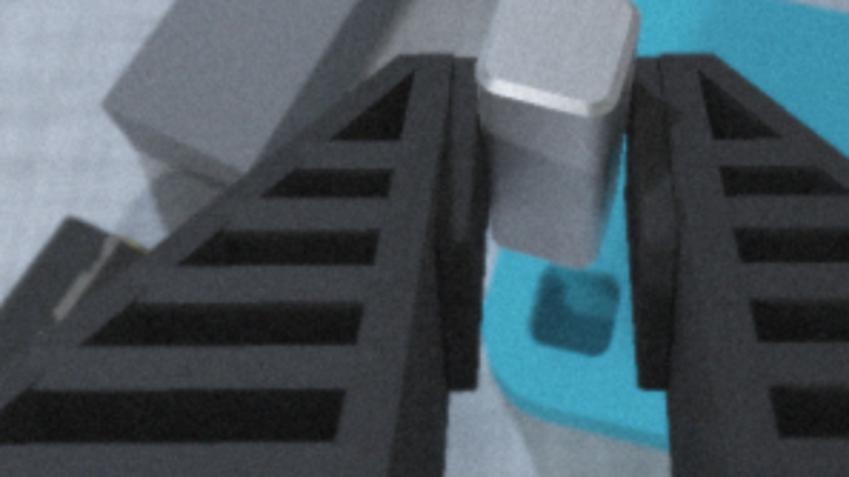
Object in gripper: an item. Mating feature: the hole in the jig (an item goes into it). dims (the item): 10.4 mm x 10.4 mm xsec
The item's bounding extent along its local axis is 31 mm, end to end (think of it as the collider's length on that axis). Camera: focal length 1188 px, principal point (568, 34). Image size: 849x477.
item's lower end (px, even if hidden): (554, 210)
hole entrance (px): (576, 310)
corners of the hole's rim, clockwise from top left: (546, 262), (624, 281), (607, 359), (526, 340)
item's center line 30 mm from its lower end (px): (559, 45)
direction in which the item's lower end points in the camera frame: [-0.02, 0.52, 0.85]
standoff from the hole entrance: 52 mm
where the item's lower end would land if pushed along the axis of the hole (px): (553, 347)
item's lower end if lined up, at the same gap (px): (587, 161)
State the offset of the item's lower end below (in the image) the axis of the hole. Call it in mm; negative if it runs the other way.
+5
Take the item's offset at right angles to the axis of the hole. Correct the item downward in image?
No
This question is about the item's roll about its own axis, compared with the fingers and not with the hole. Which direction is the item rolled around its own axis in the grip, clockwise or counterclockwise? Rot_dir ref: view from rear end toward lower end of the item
clockwise
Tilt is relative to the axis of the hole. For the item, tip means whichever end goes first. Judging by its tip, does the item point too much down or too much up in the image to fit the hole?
down
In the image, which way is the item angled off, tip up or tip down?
Tip down
